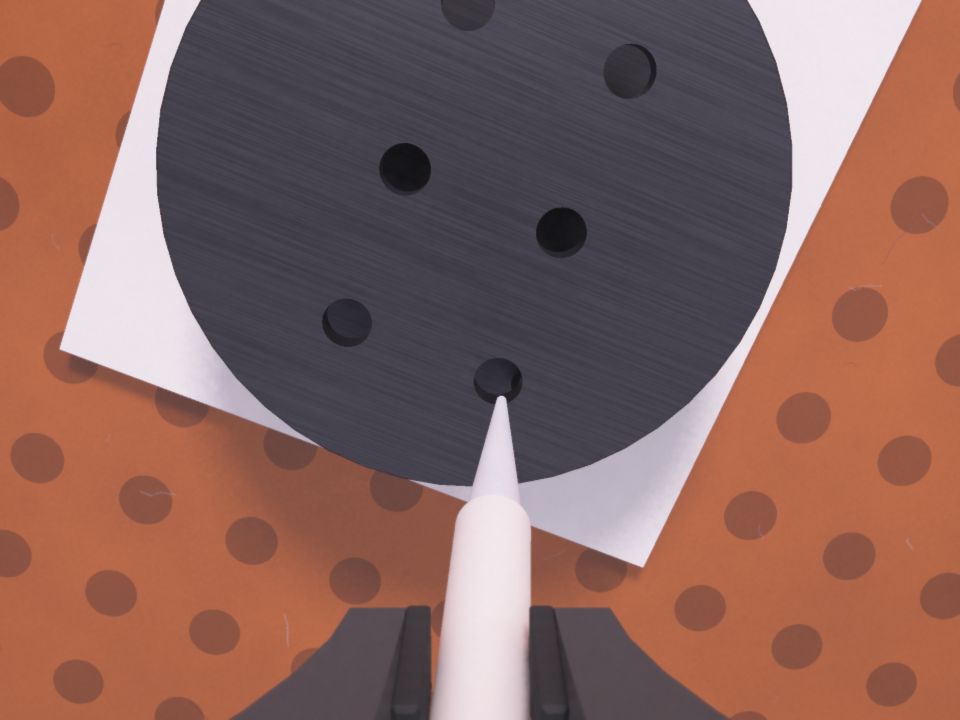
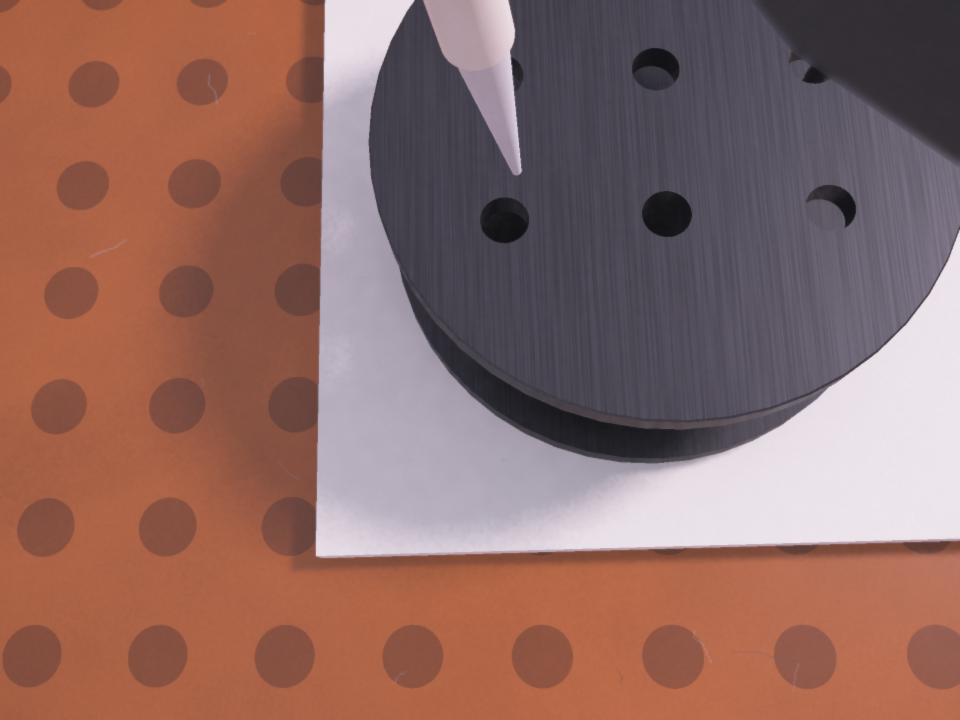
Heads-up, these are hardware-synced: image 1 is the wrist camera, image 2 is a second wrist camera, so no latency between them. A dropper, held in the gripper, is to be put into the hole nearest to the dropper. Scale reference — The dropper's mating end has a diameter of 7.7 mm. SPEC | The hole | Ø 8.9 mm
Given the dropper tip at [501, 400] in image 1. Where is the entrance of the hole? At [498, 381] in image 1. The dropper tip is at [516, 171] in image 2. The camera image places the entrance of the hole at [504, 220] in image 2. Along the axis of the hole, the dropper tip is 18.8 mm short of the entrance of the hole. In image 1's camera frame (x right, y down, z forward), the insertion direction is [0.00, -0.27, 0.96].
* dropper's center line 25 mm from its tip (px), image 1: [496, 473]
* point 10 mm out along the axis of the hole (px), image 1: [499, 398]
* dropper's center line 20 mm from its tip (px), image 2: [499, 111]
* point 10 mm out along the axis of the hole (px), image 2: [503, 197]
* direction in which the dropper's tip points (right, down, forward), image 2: [0.16, 0.25, 0.96]
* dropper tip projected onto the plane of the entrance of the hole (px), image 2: [517, 216]
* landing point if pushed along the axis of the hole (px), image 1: [499, 368]
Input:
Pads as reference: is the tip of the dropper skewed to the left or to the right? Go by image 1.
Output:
right
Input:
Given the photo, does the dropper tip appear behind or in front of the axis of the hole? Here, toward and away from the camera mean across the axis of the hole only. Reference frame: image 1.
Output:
in front
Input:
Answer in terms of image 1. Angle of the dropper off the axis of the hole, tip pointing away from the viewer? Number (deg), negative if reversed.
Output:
-6
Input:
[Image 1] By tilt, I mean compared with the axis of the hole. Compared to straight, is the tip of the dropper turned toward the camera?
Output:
Yes
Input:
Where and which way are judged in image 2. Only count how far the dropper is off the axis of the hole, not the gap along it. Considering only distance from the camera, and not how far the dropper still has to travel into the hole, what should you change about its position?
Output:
Move it closer to the camera
